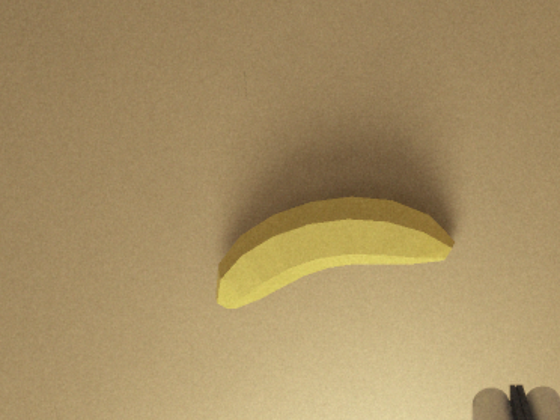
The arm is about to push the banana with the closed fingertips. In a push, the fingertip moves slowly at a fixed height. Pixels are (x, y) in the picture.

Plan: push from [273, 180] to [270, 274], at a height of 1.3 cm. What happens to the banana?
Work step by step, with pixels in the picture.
In the picture, it goes mostly down.
The center of mass is at [323, 245].
The push's line passes left of the center of mass.
Pushing down, left of the center of mass, turns it counterclockwise.
Answer: It slides, and turns counterclockwise by about 35° (seen from above).
